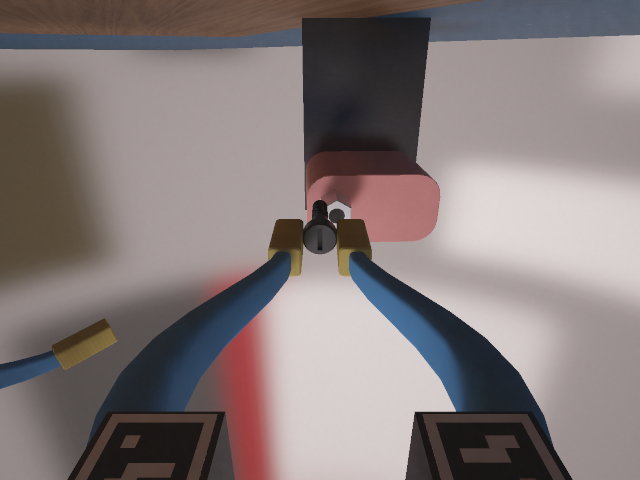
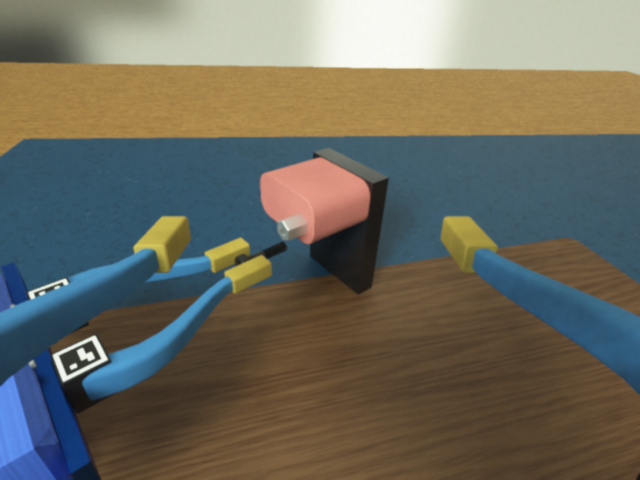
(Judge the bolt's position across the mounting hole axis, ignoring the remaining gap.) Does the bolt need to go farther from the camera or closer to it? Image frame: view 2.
Farther from the camera, by 1.9 mm.

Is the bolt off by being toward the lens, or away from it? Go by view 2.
Toward the lens, 1.9 mm.

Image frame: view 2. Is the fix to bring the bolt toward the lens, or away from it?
Away from the lens, 1.9 mm.

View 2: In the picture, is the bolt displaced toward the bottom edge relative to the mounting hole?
Yes

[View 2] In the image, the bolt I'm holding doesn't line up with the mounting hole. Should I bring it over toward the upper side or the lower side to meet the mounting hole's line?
upper
